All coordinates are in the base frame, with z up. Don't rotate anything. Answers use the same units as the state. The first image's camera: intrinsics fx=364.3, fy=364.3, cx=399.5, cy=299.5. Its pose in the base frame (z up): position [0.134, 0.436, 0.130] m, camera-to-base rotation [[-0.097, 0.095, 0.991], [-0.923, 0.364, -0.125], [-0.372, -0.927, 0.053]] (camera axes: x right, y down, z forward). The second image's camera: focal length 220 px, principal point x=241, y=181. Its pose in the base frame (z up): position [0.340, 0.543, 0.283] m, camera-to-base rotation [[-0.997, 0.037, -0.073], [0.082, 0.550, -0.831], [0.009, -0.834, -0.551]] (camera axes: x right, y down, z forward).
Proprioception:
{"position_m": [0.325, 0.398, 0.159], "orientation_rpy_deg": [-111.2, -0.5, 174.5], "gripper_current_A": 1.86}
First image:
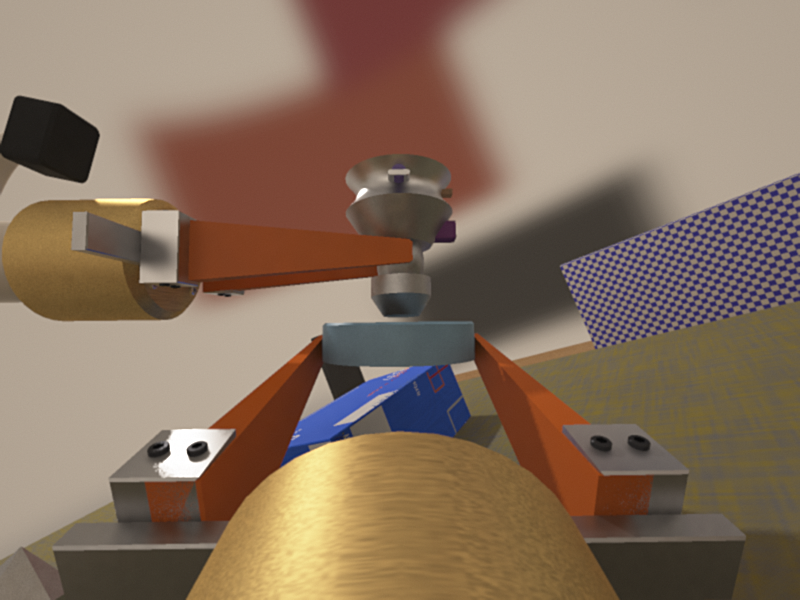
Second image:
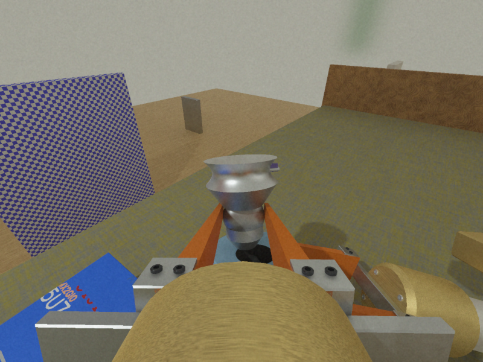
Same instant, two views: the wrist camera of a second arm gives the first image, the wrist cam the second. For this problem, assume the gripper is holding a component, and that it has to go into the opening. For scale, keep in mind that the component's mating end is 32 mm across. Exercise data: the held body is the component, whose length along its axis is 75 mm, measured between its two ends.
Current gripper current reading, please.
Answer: 1.86 A

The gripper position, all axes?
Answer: [0.325, 0.398, 0.159]

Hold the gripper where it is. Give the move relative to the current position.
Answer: [0.000, 0.000, 0.000]
